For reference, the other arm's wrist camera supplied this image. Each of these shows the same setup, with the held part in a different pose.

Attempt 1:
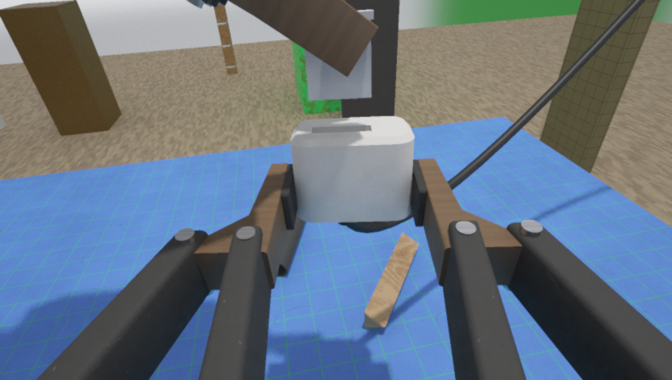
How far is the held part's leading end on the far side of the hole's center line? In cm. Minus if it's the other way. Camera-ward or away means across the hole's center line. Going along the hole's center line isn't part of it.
0.0

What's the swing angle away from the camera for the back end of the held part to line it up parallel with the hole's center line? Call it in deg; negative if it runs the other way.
0

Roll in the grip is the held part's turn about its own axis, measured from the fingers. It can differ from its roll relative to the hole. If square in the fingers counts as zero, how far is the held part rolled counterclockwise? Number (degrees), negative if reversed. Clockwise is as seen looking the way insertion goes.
-12
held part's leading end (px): (340, 97)
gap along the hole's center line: 1.0 cm

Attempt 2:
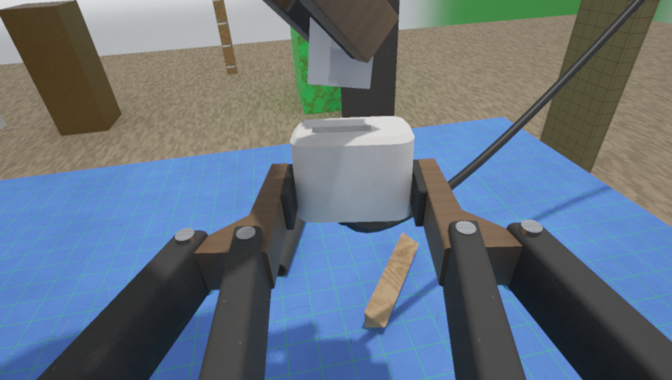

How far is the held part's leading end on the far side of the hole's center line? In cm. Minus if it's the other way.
0.2

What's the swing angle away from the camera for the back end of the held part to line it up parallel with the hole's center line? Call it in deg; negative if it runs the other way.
-4

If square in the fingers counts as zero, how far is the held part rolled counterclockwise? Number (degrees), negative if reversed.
-32
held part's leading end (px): (338, 85)
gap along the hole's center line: 1.3 cm

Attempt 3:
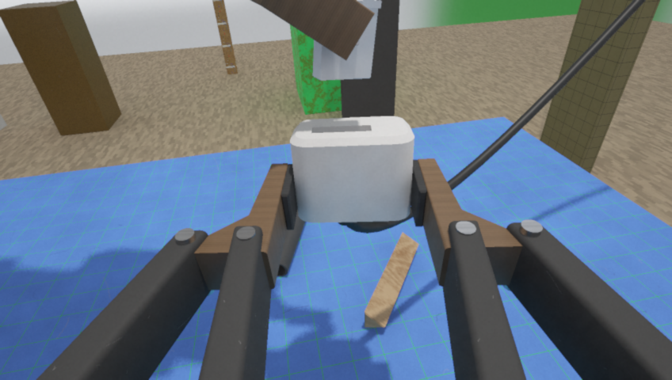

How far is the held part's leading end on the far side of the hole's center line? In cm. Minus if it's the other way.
1.2

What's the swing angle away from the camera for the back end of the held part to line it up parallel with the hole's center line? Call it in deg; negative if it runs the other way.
0

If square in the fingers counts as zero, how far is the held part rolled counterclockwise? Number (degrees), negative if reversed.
29
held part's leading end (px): (342, 77)
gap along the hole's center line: 1.3 cm

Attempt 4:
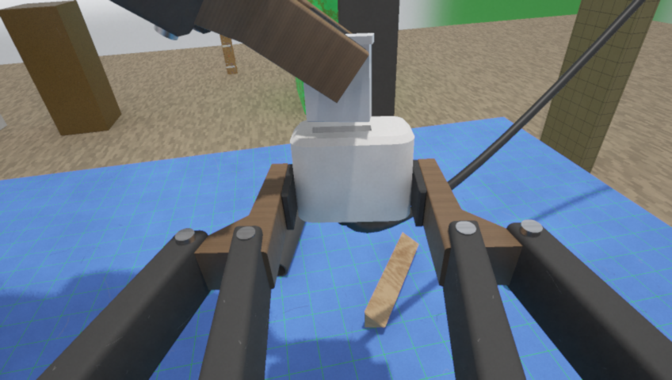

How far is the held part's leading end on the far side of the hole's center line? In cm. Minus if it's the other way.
-0.5

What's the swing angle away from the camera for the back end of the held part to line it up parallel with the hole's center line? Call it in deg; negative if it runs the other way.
0

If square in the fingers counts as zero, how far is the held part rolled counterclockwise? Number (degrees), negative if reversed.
-8
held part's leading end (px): (339, 119)
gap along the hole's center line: 0.5 cm

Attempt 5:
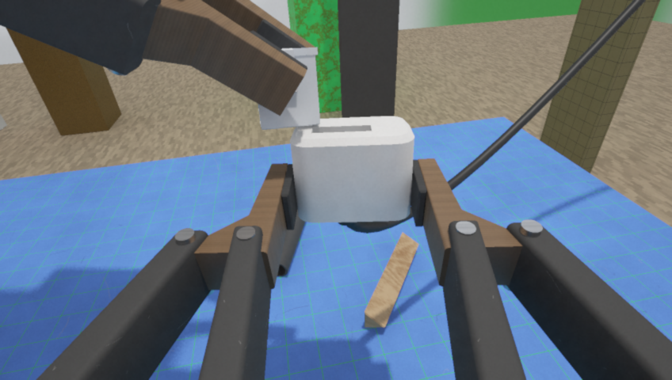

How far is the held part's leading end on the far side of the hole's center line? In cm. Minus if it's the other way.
0.4

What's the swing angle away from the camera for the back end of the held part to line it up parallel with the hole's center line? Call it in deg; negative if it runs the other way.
-10

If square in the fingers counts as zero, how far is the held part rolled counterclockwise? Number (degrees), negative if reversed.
19
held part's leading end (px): (290, 126)
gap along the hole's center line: 0.1 cm

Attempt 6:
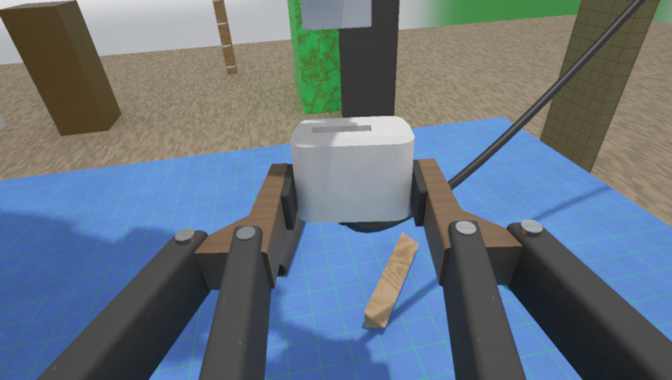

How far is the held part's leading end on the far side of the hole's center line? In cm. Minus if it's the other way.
0.0

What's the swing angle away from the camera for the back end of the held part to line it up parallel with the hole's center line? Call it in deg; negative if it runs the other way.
0
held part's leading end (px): (337, 27)
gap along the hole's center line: 2.8 cm

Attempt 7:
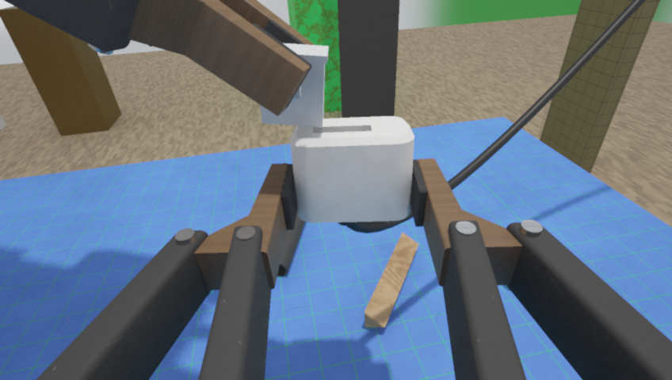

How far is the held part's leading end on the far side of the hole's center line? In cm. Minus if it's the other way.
0.2

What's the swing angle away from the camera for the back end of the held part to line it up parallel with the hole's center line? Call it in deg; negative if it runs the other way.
18

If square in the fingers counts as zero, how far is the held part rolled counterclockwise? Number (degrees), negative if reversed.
11
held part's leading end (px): (293, 120)
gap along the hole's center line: 0.3 cm

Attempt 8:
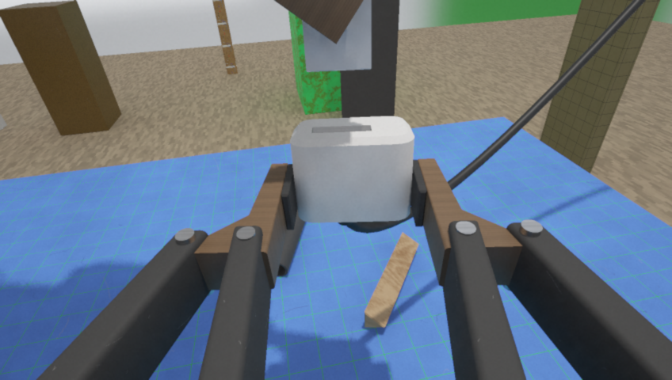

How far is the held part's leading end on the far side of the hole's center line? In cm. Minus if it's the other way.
0.0

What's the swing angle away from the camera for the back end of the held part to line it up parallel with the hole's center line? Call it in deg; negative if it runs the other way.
0
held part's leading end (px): (338, 68)
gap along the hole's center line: 1.8 cm
